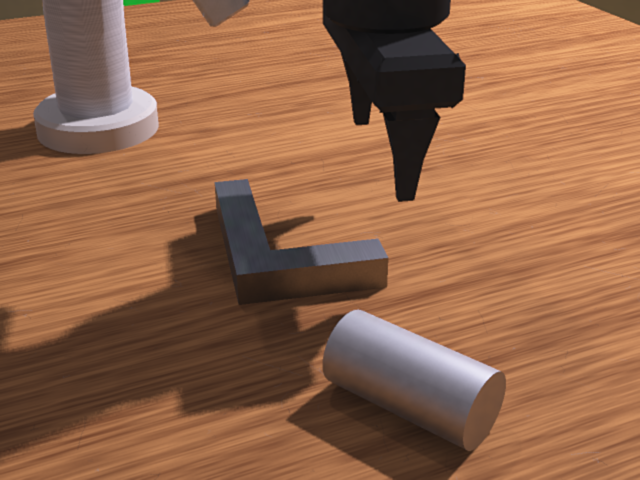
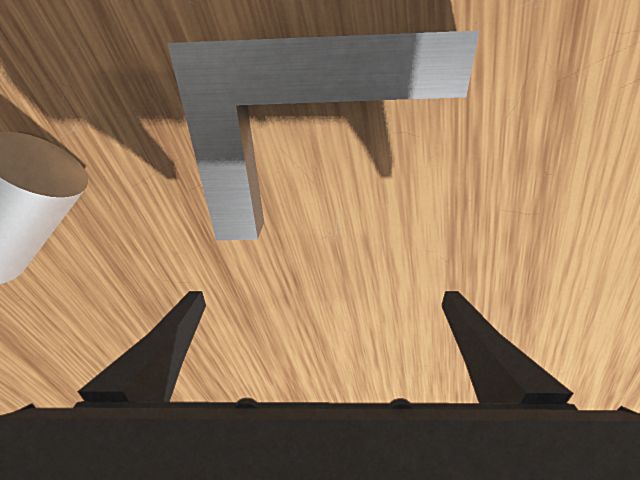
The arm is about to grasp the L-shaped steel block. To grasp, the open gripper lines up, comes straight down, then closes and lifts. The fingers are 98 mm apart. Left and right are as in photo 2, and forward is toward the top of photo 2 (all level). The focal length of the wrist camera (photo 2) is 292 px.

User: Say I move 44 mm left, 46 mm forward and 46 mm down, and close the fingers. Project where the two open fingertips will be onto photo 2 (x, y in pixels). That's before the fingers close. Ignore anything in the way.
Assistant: (124, 155) and (333, 154)

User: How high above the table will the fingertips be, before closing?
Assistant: 6 mm

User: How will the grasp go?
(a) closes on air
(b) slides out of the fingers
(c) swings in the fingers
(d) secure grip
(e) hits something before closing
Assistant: d
